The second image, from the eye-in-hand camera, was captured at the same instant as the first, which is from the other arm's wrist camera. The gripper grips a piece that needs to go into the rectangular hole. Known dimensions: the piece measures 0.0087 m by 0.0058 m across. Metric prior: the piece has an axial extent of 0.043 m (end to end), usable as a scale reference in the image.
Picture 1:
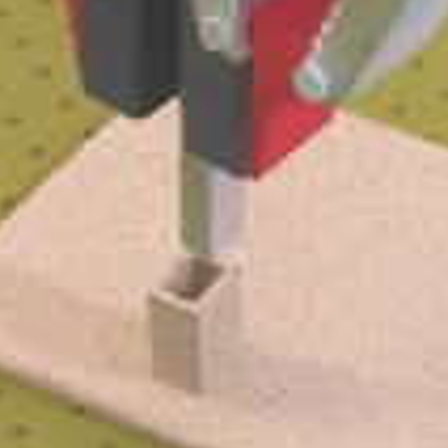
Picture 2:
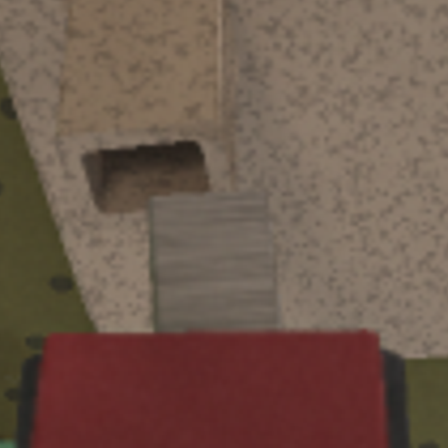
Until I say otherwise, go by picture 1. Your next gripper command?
Swing the piece's back end 3° left and 3° to the near side, pivoting on its tip. Twist it 7° counterclockwise, as seen from its back end. Move the piece 3.2 mm left and 3.3 mm to the near side. Then push it straight in.
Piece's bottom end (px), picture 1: (212, 238)
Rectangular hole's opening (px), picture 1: (193, 278)
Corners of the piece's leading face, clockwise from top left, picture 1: (178, 244), (216, 217), (247, 232), (209, 260)
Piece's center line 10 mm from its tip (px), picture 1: (212, 182)
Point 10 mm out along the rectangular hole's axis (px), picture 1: (189, 226)
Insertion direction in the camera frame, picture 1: [-0.04, 0.69, 0.72]
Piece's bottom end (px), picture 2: (209, 224)
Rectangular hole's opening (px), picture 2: (147, 178)
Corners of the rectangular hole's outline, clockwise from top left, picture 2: (78, 152), (200, 139), (214, 203), (98, 215)
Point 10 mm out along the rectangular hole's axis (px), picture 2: (141, 278)
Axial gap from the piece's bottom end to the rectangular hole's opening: 4.6 mm
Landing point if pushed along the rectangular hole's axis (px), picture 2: (210, 179)
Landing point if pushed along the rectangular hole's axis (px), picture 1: (214, 262)
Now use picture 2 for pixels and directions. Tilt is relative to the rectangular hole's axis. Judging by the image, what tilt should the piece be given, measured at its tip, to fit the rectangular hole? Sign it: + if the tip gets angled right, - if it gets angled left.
4°
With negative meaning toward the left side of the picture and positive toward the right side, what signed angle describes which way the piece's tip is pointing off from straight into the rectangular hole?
-4°
